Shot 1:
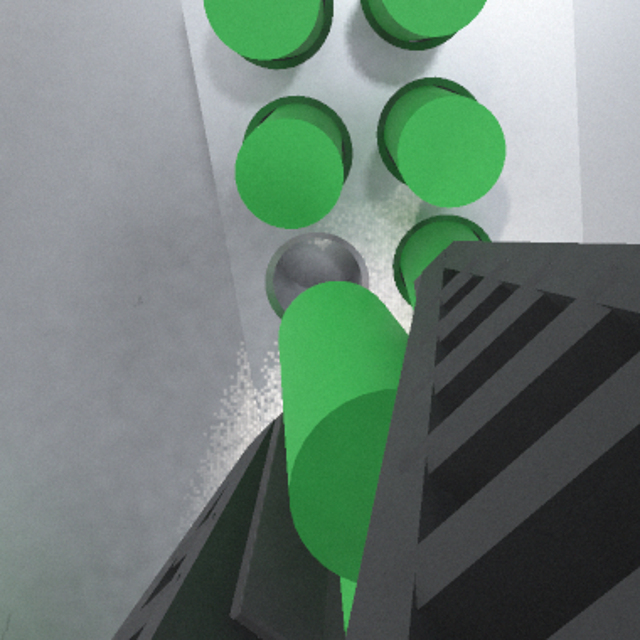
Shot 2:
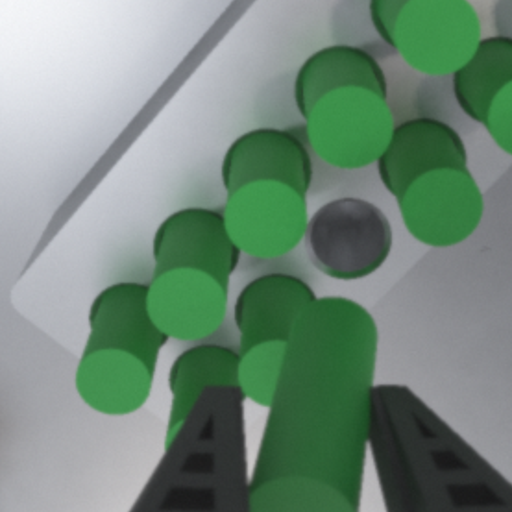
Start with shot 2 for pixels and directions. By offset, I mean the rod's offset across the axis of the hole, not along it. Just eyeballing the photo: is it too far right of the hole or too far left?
It's too far left.
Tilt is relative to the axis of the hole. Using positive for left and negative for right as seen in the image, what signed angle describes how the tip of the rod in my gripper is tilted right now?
-7.5°
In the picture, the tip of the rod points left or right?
right
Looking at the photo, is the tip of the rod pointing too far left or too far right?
It's pointing too far right.
